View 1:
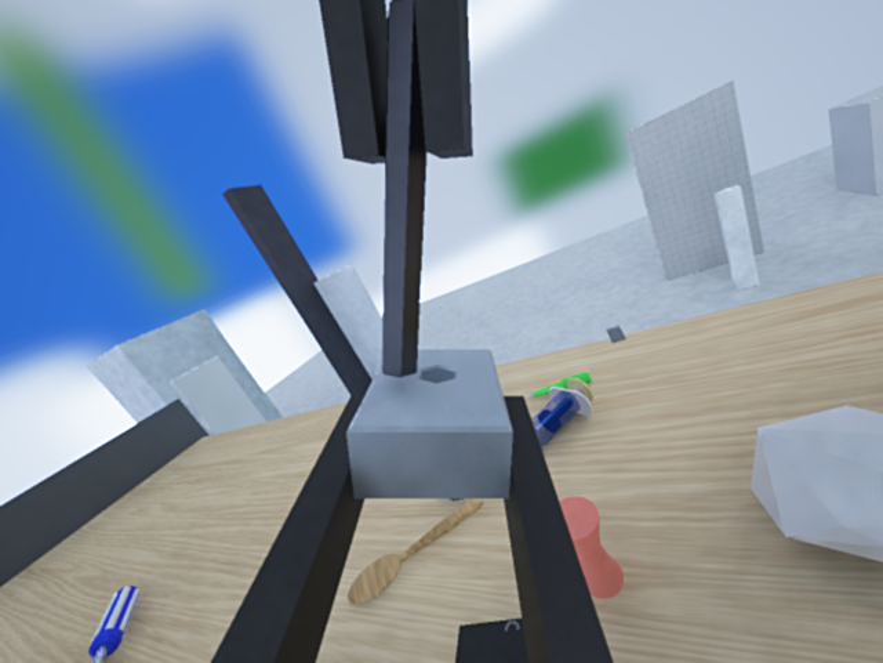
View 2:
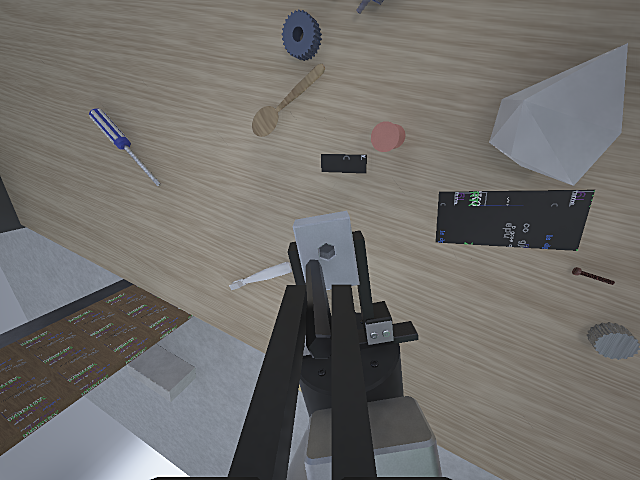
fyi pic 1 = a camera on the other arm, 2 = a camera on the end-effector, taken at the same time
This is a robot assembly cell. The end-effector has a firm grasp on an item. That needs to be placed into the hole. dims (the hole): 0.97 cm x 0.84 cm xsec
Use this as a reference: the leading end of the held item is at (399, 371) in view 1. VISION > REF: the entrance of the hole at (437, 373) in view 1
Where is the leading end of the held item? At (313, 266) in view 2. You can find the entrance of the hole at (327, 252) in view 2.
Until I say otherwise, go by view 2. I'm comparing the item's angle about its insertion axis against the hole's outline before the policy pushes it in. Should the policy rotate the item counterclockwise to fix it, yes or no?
No.
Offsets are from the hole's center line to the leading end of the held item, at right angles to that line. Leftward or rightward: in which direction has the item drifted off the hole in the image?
Leftward
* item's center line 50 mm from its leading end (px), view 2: (318, 314)
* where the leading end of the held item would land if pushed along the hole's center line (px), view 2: (313, 263)
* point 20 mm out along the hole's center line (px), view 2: (328, 267)
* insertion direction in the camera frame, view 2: [-0.04, -0.33, 0.94]
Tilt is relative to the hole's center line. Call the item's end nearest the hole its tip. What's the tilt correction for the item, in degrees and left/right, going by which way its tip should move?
3° right
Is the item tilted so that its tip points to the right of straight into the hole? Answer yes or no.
no
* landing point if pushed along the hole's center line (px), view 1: (399, 383)
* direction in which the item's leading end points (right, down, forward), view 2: [-0.10, -0.25, 0.96]
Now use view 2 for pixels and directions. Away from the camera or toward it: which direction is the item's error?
Away from the camera.
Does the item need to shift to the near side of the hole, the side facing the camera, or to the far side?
near
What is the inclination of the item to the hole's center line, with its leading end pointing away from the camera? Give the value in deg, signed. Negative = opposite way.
5
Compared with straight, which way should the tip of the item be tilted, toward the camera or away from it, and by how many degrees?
Toward the camera, 5°
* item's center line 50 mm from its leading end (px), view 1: (406, 125)
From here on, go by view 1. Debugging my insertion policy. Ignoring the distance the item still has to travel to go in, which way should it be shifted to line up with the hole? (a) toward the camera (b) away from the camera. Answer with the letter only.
b
